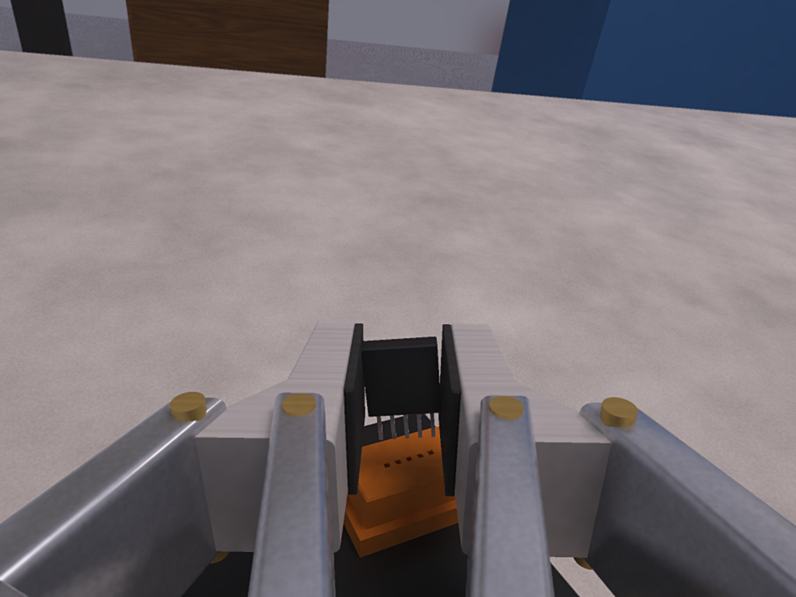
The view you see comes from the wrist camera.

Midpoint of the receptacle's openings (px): (409, 458)
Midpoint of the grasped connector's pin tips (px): (407, 437)
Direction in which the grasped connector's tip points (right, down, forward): [0.08, 0.92, 0.38]
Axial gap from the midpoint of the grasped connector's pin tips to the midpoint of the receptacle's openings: 9 mm
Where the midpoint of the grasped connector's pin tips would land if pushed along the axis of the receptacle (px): (405, 472)
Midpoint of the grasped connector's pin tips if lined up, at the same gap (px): (411, 423)
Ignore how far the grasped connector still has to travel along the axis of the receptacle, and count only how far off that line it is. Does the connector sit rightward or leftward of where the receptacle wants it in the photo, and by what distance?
Leftward, 1 mm
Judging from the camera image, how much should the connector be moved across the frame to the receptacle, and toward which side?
1 mm toward the right
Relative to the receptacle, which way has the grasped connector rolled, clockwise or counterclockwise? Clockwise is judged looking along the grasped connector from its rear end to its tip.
Clockwise
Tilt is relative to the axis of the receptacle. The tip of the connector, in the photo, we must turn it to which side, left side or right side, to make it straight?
left
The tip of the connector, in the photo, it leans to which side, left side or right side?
right
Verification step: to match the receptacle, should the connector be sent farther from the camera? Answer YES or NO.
YES
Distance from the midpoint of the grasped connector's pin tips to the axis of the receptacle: 4 mm
